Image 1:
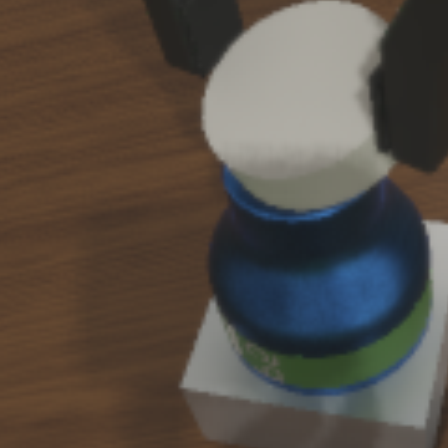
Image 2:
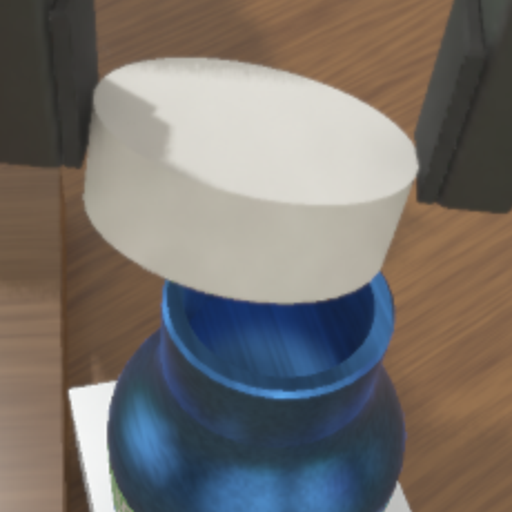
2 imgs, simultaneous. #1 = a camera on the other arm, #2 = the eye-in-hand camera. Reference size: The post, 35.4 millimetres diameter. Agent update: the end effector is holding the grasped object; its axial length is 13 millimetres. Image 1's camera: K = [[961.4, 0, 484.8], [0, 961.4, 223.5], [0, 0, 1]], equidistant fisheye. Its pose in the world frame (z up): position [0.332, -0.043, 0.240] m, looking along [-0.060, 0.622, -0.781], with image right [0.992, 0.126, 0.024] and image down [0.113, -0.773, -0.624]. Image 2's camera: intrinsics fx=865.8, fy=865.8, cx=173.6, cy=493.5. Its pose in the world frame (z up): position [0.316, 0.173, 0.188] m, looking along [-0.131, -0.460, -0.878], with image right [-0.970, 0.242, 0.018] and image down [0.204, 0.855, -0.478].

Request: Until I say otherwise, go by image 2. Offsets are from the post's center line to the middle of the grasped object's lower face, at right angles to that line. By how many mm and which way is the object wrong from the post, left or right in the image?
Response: 7.7 mm left
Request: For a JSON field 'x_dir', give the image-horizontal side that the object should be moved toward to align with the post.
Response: right
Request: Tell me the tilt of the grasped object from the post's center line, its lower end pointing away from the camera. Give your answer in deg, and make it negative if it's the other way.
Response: -17.2
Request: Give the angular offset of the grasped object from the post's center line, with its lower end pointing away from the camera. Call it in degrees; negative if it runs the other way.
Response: -17.2
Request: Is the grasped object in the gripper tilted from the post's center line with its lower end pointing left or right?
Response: Left
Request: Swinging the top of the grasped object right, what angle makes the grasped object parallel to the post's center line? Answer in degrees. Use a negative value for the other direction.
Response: -5.9
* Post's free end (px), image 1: [300, 156]
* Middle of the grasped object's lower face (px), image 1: [321, 119]
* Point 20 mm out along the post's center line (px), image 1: [288, 89]
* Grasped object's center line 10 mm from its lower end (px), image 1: [304, 93]
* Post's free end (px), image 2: [279, 299]
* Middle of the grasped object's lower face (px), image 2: [236, 217]
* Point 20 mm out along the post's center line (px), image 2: [298, 195]
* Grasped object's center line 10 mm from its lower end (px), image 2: [252, 145]
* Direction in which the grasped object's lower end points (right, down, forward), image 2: [-0.16, 0.69, 0.70]
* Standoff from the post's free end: 15.0 mm
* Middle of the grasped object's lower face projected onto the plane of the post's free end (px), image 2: [228, 293]
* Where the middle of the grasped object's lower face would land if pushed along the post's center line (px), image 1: [329, 169]
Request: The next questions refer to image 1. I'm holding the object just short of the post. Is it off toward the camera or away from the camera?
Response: It's off toward the camera.
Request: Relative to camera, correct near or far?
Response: Far
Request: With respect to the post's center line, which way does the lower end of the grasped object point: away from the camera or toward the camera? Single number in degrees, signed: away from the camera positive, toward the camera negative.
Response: 8.6
